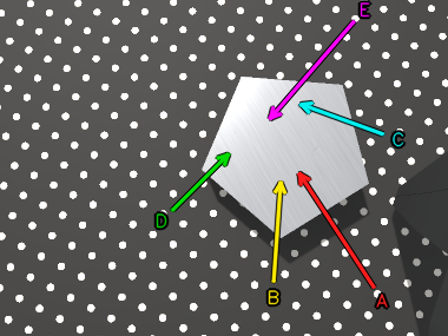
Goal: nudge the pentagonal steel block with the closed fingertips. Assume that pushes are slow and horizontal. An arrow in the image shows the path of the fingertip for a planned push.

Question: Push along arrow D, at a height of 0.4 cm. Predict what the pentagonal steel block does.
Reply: It slides, and turns clockwise by about 20° (seen from above).
